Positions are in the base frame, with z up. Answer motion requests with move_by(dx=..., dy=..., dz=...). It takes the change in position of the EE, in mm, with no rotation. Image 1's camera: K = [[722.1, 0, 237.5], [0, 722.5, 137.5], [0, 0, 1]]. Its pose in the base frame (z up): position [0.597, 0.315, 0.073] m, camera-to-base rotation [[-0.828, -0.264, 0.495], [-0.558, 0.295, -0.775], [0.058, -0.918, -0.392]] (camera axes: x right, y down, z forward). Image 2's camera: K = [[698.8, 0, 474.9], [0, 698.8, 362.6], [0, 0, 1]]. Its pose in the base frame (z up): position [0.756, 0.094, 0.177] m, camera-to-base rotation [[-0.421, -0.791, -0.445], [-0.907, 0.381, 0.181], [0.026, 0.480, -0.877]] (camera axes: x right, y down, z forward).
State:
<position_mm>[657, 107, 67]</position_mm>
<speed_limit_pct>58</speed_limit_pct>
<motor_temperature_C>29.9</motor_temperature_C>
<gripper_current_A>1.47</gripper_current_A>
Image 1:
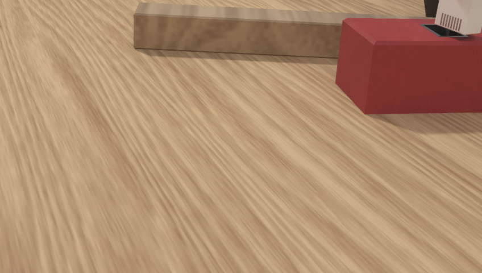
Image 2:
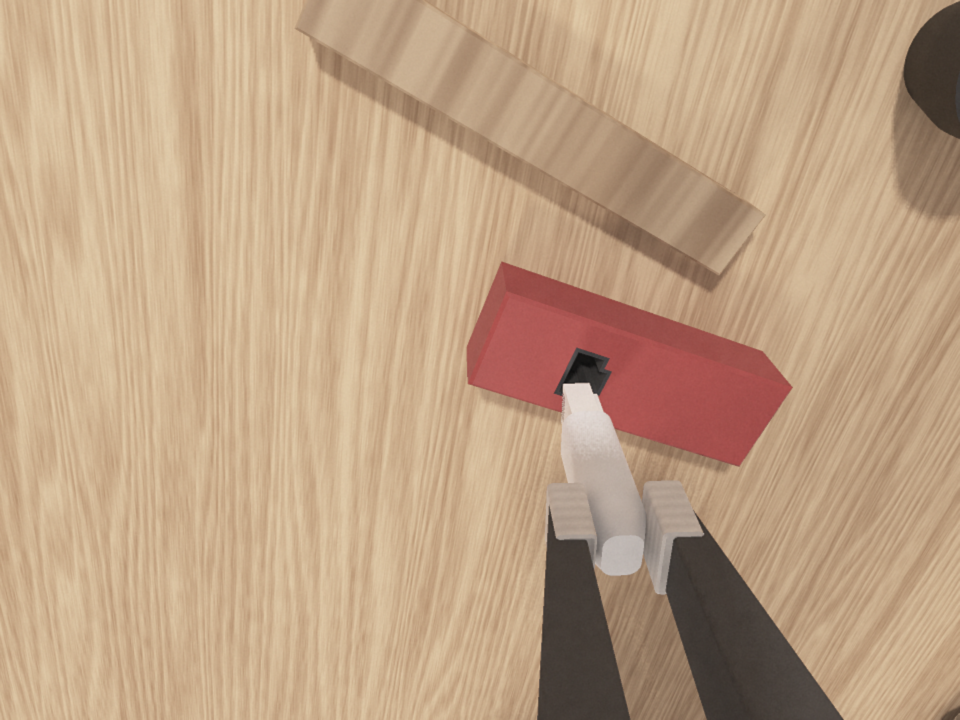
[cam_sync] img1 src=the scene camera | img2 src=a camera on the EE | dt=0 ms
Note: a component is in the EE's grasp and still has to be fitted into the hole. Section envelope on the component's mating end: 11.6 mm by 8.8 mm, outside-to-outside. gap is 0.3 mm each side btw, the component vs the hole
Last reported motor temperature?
29.9 C
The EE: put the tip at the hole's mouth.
move_by(dx=5, dy=-4, dz=-2)
